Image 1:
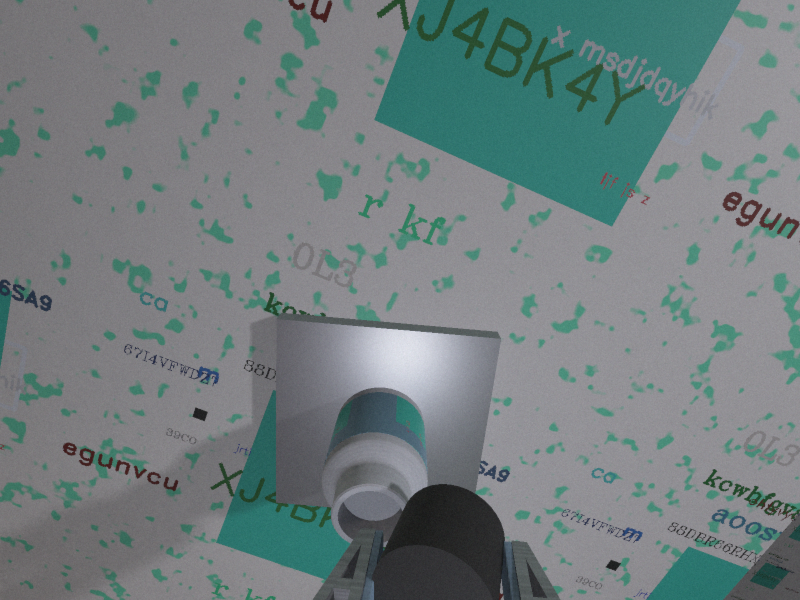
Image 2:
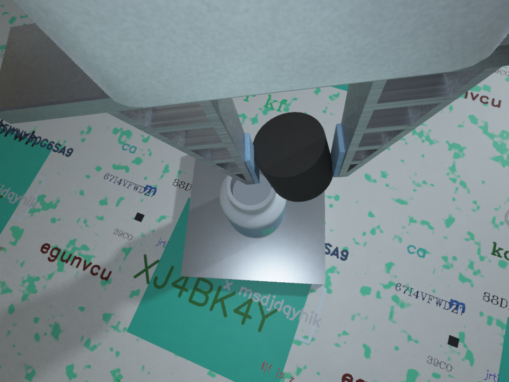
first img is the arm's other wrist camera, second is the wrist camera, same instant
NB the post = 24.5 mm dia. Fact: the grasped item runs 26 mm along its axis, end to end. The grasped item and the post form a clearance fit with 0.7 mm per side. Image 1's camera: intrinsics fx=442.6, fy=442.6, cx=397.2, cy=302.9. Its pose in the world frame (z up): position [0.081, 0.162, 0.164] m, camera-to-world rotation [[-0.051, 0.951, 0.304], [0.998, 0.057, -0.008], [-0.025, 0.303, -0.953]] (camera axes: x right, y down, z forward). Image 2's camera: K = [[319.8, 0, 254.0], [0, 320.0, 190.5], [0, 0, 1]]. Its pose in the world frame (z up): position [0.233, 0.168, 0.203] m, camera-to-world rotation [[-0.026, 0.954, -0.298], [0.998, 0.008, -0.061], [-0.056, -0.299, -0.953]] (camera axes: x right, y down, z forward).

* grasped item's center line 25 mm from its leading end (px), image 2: (287, 144)
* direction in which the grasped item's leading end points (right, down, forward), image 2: [0.34, 0.39, 0.86]
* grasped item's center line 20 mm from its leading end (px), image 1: (436, 585)
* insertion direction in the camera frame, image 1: [0.02, -0.30, 0.95]
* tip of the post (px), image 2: (250, 185)
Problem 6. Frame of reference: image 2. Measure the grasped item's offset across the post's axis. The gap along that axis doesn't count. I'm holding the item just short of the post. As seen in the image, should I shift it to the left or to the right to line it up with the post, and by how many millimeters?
To the left, 23.5 mm
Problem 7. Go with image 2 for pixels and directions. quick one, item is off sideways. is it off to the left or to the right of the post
to the right
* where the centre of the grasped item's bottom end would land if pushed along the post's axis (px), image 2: (299, 177)
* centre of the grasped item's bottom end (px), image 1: (451, 531)
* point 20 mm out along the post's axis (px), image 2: (247, 170)
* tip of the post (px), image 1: (370, 518)
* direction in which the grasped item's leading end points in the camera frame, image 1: [0.30, -0.16, 0.94]
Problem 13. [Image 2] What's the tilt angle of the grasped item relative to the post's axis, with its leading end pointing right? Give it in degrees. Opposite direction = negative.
+17
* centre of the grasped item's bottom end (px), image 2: (301, 172)
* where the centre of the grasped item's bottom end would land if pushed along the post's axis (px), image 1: (449, 512)
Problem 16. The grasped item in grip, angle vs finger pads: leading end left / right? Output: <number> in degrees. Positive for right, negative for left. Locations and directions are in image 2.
+11
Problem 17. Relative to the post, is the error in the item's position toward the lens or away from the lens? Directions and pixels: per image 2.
Away from the lens
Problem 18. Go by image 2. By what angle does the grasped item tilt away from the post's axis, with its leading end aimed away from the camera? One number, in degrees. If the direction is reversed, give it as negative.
-7
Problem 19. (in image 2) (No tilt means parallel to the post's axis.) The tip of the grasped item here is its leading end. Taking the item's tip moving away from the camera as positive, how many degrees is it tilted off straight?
-7°
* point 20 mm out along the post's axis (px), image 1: (364, 576)
